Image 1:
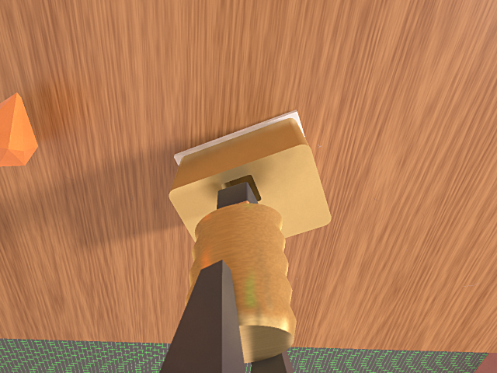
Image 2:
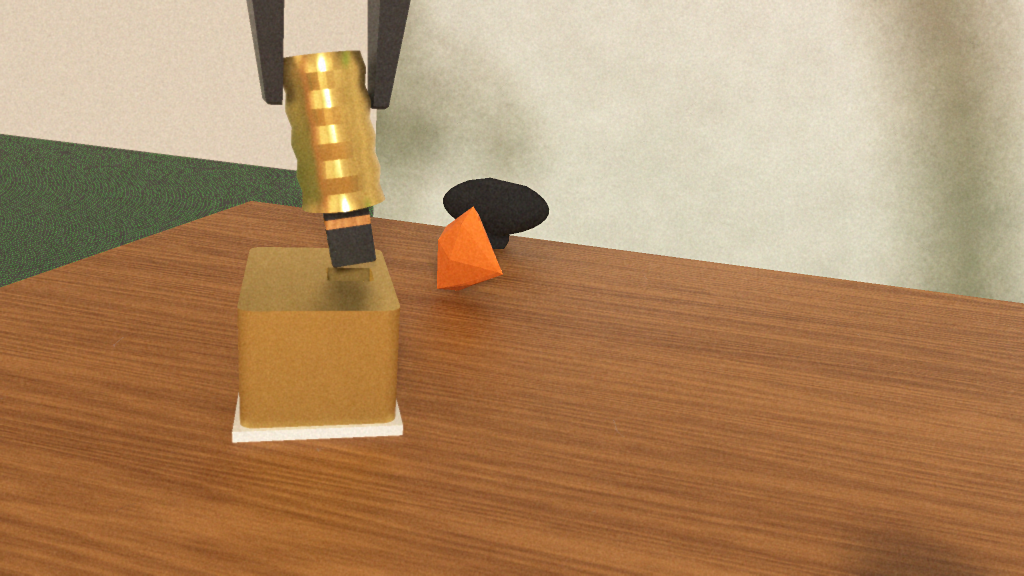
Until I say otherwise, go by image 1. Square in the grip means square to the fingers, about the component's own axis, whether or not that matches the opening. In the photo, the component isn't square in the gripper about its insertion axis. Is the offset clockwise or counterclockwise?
Clockwise

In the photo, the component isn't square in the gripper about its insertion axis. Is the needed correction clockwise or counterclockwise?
Counterclockwise

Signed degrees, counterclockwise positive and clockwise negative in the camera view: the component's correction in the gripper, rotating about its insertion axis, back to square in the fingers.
9°

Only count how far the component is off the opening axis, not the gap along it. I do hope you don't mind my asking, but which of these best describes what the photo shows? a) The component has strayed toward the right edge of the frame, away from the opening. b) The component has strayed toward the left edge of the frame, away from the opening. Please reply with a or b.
b

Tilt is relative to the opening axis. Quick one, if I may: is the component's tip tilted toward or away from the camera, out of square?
Toward

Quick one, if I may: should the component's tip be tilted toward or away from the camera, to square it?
Away

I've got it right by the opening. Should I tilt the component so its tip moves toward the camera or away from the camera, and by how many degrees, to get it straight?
Tip away from the camera, 11°
